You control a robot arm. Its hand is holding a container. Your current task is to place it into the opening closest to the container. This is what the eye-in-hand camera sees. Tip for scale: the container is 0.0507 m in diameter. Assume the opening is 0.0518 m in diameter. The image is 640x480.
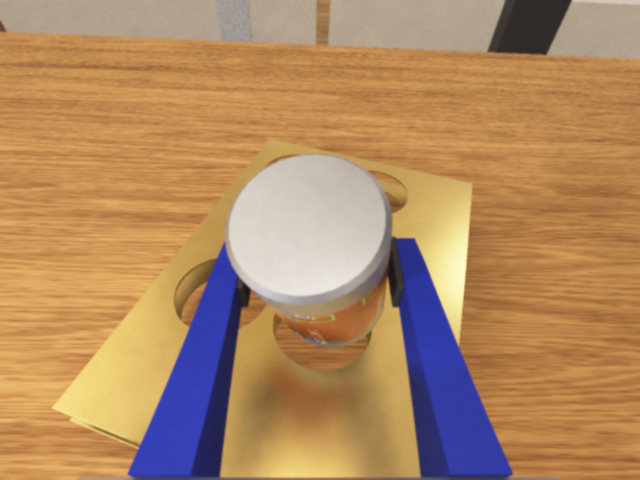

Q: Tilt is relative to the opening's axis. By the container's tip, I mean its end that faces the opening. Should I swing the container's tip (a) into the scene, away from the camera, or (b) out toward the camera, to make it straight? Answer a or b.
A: b
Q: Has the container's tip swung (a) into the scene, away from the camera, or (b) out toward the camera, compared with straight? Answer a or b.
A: a
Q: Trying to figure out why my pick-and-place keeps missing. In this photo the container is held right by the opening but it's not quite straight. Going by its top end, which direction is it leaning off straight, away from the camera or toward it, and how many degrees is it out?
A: Toward the camera, 19°
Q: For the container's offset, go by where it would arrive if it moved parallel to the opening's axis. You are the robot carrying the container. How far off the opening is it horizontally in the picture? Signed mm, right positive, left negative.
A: +3.5 mm
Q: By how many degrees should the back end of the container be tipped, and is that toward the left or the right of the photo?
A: 8°, toward the right.
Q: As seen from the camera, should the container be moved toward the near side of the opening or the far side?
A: near
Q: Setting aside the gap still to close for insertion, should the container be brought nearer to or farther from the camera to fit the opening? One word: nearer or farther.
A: nearer
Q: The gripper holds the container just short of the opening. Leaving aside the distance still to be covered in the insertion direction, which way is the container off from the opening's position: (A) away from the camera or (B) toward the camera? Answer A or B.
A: A
